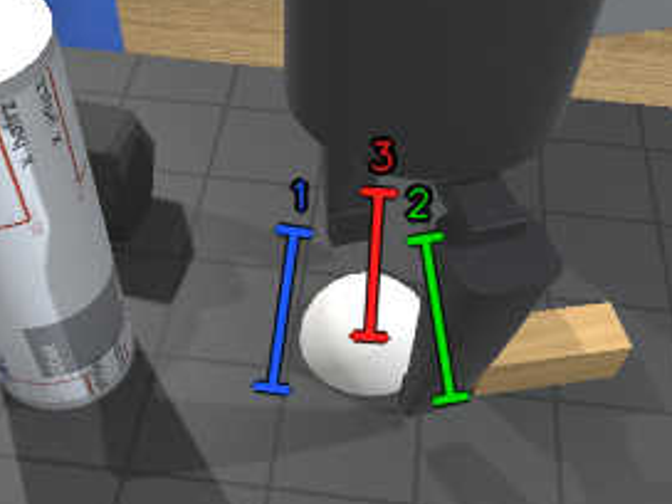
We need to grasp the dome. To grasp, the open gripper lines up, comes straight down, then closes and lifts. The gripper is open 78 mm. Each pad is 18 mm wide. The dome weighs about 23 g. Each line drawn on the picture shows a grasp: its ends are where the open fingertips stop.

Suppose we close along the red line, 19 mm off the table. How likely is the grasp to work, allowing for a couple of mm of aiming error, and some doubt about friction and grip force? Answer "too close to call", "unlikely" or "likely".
unlikely
